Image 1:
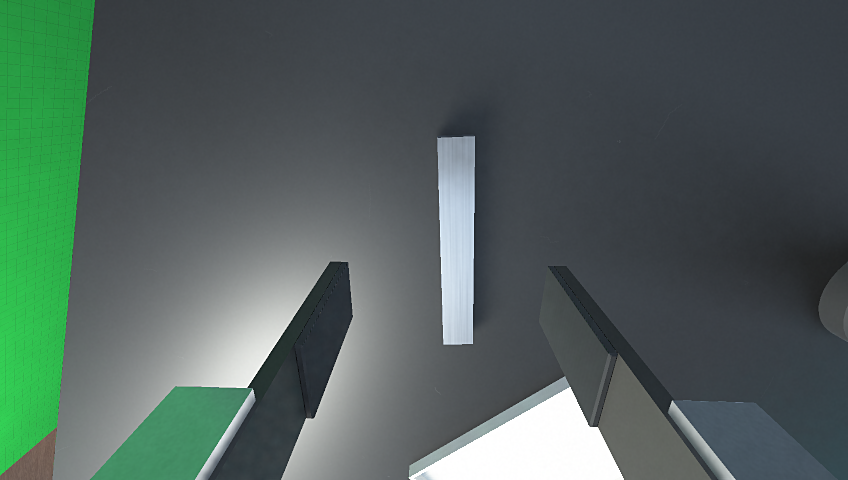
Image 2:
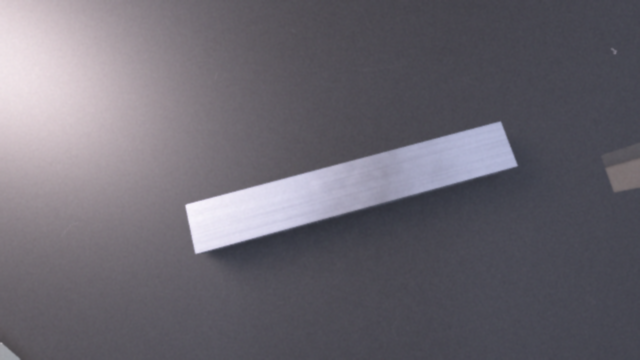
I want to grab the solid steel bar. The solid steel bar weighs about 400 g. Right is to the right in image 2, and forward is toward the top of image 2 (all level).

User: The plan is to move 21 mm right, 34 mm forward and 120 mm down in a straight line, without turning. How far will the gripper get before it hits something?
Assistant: About 119 mm
